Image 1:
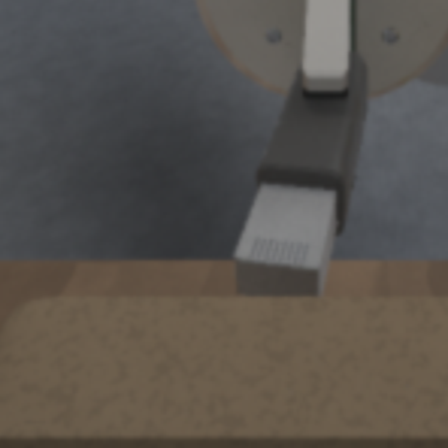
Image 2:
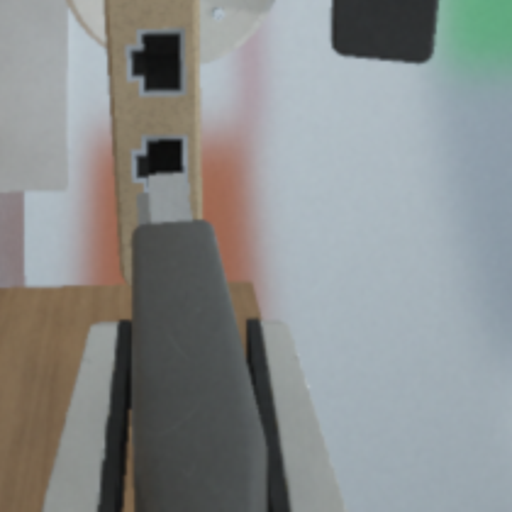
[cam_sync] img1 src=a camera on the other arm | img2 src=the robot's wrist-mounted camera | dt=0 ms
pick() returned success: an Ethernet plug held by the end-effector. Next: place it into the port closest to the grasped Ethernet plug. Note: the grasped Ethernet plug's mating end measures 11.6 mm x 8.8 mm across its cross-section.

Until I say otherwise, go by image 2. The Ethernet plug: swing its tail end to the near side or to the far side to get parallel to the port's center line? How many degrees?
9.1° to the far side
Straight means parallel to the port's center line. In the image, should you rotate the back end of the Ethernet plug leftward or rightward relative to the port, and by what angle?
Leftward, 4.8°
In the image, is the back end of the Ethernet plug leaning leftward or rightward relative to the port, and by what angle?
Rightward, 4.8°
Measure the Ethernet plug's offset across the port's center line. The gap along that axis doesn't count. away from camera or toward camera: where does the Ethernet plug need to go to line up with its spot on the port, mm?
toward camera, 1.1 mm
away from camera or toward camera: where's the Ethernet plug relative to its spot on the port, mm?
away from camera, 1.1 mm
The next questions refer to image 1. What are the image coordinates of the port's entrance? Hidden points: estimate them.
(279, 340)
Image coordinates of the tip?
(276, 282)
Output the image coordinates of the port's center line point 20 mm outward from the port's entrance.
(290, 229)
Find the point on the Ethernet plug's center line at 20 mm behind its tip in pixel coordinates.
(306, 181)
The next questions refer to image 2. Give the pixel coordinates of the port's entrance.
(165, 165)
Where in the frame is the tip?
(167, 203)
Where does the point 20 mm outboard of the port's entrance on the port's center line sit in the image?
(162, 248)
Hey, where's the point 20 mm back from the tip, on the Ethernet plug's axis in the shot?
(176, 284)
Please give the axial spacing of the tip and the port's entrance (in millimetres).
8.8
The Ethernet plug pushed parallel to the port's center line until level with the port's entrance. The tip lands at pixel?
(167, 170)
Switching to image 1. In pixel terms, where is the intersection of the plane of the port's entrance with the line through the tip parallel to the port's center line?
(270, 337)
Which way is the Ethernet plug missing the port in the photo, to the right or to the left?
It's missing it to the left.
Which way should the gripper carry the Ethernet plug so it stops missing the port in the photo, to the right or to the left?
It should carry it to the right.
